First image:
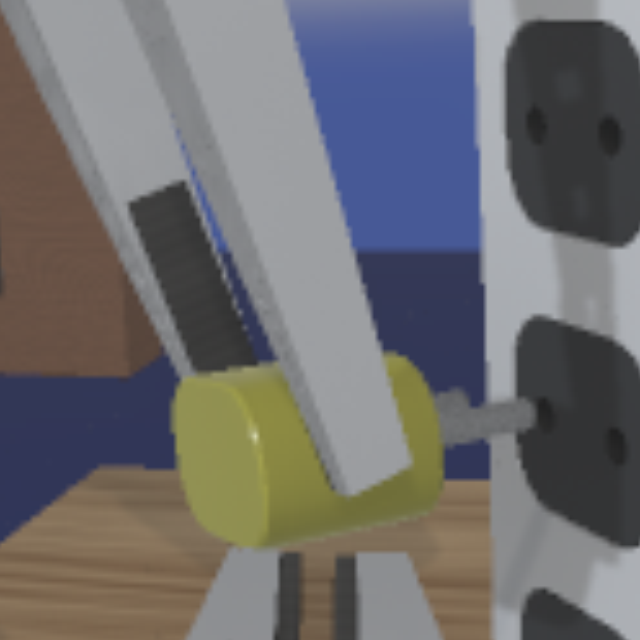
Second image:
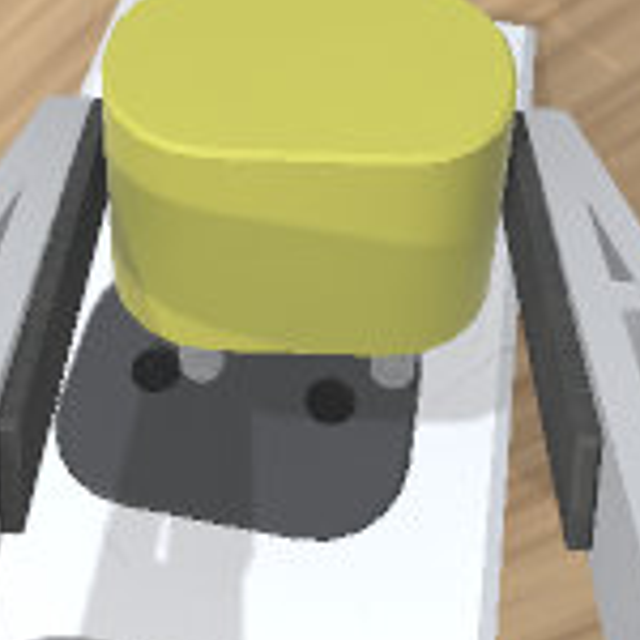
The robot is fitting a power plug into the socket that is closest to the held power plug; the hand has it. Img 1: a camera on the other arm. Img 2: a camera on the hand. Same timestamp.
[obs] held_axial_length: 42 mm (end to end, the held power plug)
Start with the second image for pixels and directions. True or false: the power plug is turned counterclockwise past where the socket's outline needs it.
True
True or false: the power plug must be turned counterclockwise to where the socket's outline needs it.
False
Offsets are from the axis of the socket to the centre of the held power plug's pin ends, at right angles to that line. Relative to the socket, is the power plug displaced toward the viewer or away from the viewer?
Toward the viewer
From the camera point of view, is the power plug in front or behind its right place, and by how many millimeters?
In front, 5 mm
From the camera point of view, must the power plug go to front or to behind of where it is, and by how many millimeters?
To behind, 5 mm
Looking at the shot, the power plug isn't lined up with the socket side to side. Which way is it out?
Right
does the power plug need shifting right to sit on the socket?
no
